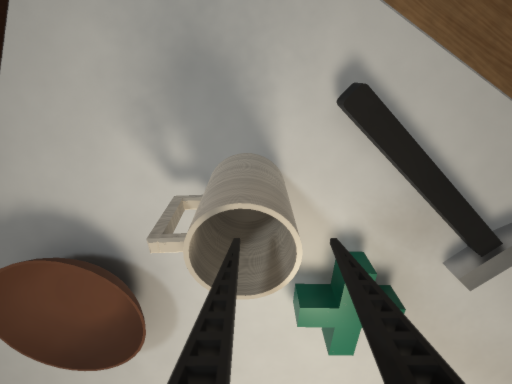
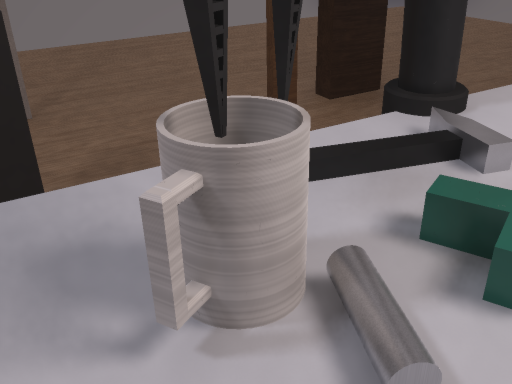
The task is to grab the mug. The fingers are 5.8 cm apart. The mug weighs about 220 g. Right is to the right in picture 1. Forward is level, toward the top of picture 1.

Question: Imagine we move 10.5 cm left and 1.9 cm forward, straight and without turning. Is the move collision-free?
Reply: No
